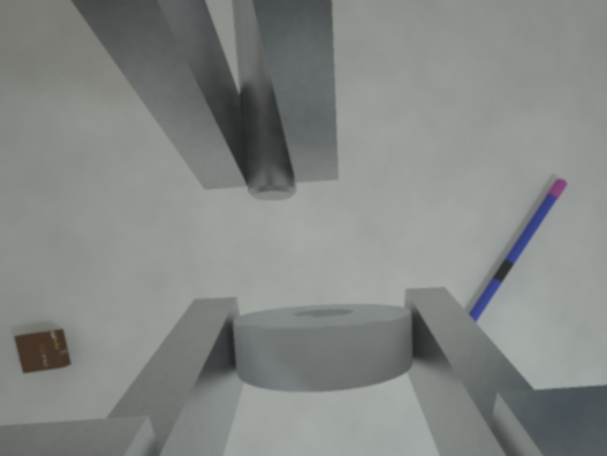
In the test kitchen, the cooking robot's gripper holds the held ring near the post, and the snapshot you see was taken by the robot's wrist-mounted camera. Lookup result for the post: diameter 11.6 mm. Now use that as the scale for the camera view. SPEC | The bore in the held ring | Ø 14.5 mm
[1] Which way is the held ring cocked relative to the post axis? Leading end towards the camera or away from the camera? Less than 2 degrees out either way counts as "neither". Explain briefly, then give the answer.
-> Leading end at x=323, y=312
10 mm back along its center line: x=325, y=353
If it were straight, that would be at x=326, y=353
The difference has a component of 0.2 px away from the camera
At about 0.88 px/mm, that's 0.2 / 0.88 = 0.2 mm
Its tail end leans asin(0.2 / 10) = 1° that way, so its leading end points towards the camera
So: neither

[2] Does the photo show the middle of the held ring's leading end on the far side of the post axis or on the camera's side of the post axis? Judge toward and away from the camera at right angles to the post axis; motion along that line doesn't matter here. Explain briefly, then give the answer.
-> Leading end at x=323, y=312, post at x=273, y=196
Gap along the axis ≈ 28.7 mm
Pushed straight on, it lands at x=314, y=190
Its miss has a component of 3.9 px towards the camera
Scale that way ≈ 1.03 px/mm
Offset = 3.9 / 1.03 = 3.8 mm
So: Camera's side

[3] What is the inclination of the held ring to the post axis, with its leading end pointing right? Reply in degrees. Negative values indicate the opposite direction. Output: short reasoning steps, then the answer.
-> Leading end at x=323, y=312
10 mm back along its center line: x=325, y=353
If it were straight, that would be at x=326, y=353
The difference has a component of 0.7 px left
At about 4.12 px/mm, that's 0.7 / 4.12 = 0.2 mm
Its tail end leans asin(0.2 / 10) = 1° that way, so its leading end points right
So: 1
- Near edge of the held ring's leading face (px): x=330, y=325
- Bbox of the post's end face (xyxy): [252, 191, 292, 200]
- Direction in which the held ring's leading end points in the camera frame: [-0.04, -0.99, -0.11]
